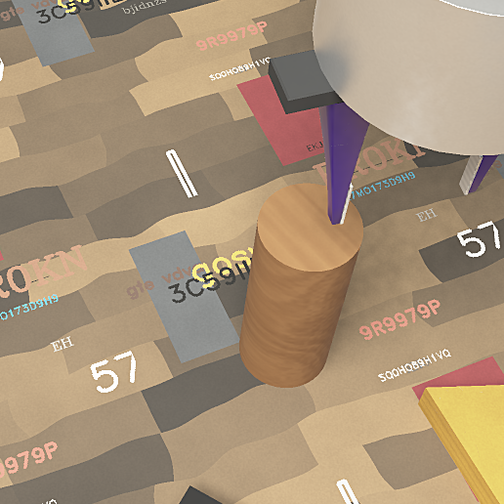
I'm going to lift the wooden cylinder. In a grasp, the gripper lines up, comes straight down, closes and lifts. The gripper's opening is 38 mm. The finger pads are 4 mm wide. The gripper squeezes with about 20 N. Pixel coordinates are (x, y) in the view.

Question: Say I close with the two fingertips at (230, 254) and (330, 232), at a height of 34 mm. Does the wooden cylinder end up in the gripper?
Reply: No.
